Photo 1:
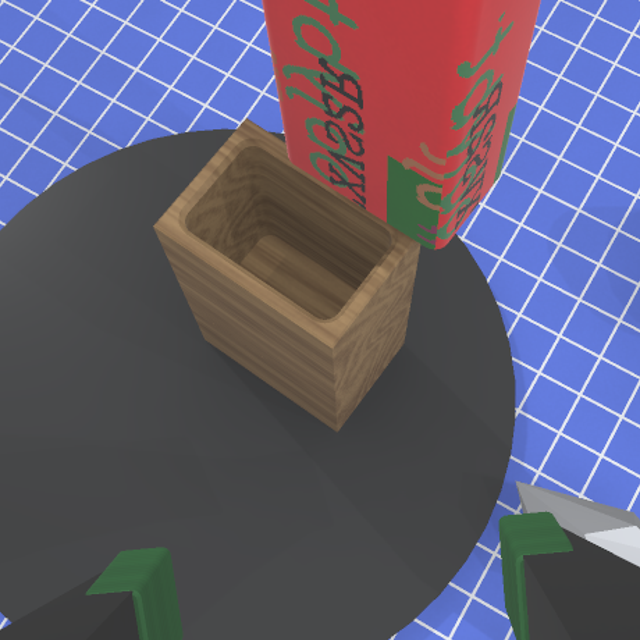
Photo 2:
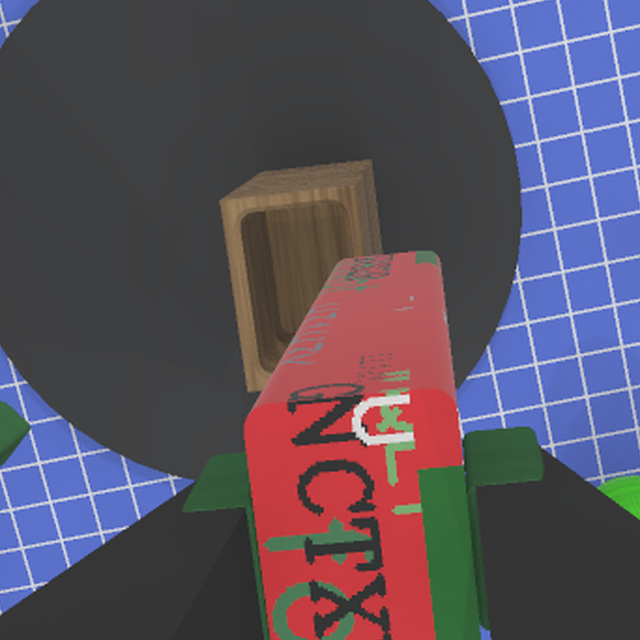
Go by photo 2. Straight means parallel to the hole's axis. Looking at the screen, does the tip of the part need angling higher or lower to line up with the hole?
Higher
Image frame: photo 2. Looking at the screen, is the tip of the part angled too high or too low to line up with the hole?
Too low
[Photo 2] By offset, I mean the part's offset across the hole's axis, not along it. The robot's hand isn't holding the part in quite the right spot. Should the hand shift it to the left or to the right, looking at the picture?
It should shift it to the left.
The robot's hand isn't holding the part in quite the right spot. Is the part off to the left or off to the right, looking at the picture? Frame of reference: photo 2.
It's off to the right.
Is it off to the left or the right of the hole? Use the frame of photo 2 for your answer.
right
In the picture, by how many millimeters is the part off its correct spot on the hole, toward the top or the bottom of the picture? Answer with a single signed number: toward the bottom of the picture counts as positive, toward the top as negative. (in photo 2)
+7.9 mm
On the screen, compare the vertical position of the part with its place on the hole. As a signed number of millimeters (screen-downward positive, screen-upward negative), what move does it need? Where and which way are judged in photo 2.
-7.9 mm
